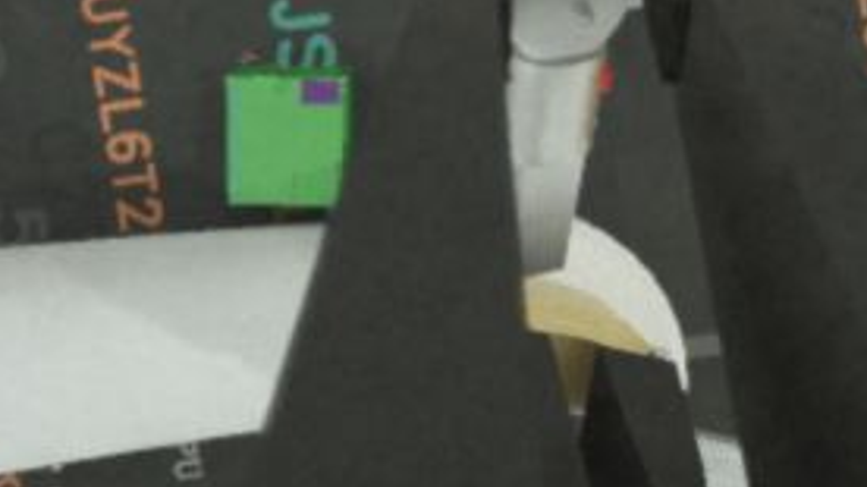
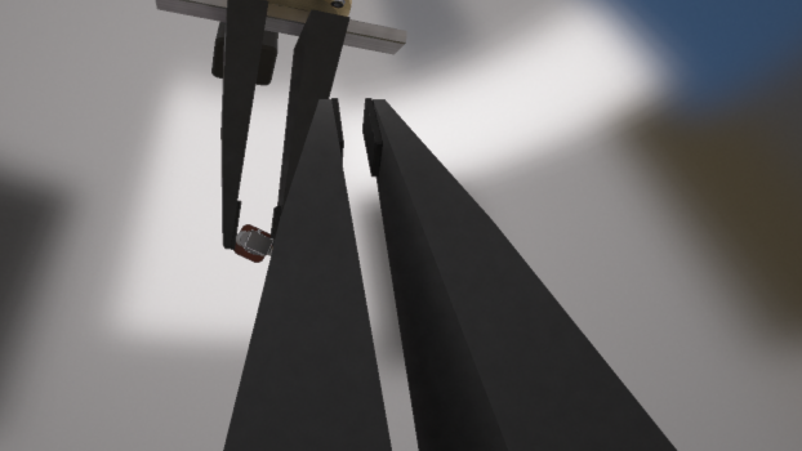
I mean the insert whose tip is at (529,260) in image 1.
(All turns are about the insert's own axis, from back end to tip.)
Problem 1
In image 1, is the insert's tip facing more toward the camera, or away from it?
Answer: Away
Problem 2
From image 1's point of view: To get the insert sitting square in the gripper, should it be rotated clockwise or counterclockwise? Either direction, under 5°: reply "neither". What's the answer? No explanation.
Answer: Clockwise
